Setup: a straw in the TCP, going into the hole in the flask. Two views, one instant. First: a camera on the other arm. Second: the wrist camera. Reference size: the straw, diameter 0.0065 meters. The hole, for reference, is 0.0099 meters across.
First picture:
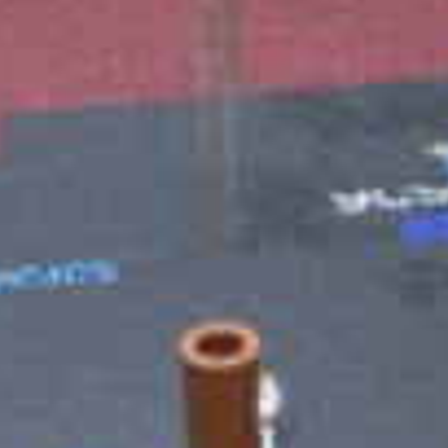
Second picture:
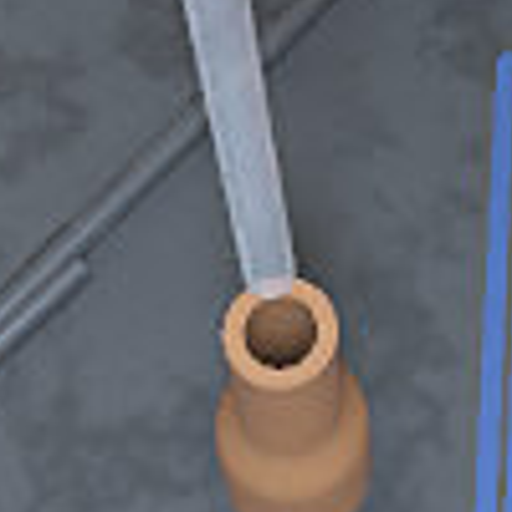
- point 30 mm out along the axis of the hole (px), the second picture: [270, 251]
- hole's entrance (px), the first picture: [219, 344]
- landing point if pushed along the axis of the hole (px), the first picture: [221, 343]
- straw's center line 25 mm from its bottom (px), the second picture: [253, 188]
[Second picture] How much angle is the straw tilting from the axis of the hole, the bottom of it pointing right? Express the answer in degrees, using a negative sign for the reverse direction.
1.4
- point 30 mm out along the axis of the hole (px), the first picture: [212, 207]
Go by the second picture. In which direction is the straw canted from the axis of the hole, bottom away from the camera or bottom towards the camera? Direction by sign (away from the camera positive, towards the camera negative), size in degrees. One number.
-3.1
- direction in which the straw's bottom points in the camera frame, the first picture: [0.00, 0.85, 0.52]
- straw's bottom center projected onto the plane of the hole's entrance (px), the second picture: [277, 335]
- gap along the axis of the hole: 24 mm
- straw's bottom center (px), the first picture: [215, 237]
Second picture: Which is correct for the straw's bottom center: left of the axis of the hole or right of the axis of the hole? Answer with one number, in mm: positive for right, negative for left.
0
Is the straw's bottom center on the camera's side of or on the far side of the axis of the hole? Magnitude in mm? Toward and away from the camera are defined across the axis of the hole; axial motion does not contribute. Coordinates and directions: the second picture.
0 mm
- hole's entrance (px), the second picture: [280, 332]
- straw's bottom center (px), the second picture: [269, 273]
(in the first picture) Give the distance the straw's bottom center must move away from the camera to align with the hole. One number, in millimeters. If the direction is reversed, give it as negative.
0
